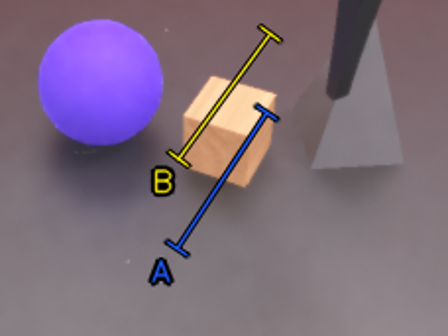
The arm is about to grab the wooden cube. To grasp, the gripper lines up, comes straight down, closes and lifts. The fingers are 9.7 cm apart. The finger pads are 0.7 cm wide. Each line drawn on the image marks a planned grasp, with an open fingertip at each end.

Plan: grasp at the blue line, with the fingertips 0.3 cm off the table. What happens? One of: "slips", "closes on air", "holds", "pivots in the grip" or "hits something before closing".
holds
